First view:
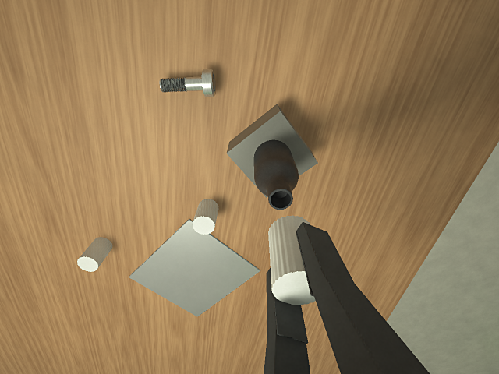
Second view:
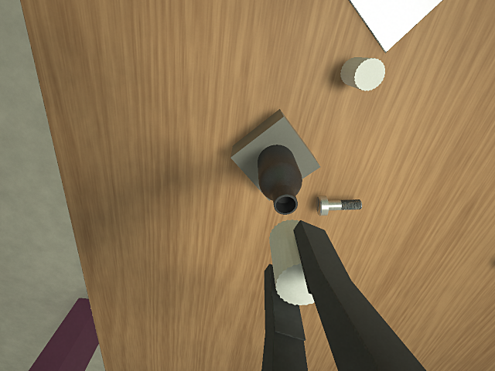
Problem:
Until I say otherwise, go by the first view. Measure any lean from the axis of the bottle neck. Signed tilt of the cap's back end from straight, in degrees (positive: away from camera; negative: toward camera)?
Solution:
+5°

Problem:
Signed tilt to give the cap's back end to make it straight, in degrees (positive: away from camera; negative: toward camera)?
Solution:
-5°

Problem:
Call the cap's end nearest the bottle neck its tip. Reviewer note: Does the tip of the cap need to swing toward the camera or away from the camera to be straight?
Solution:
The tip needs to swing 5° away from the camera.

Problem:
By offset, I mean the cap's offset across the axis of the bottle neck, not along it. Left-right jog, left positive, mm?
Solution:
1 mm

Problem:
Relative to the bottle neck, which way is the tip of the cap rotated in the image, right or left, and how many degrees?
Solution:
Right, 2 degrees
